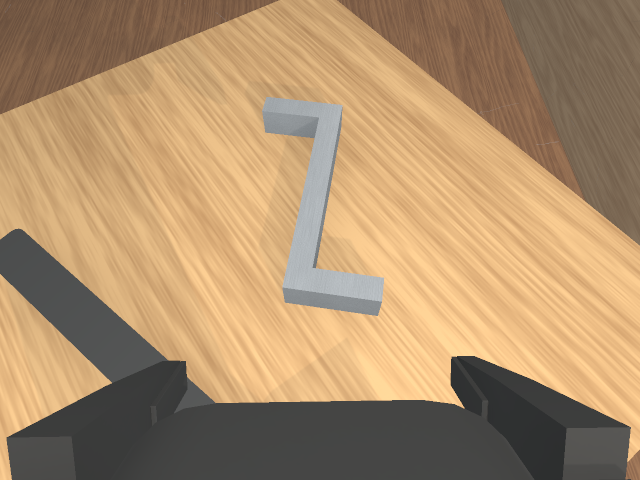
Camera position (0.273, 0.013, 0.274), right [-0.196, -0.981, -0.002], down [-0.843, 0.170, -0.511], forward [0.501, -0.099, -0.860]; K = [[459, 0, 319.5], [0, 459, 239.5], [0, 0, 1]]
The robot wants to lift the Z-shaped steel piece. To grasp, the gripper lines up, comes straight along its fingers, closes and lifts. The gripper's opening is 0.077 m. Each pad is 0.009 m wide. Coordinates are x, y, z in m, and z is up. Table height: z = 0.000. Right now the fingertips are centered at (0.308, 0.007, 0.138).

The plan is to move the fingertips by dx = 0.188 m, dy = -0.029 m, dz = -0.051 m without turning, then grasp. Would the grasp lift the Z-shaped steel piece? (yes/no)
no
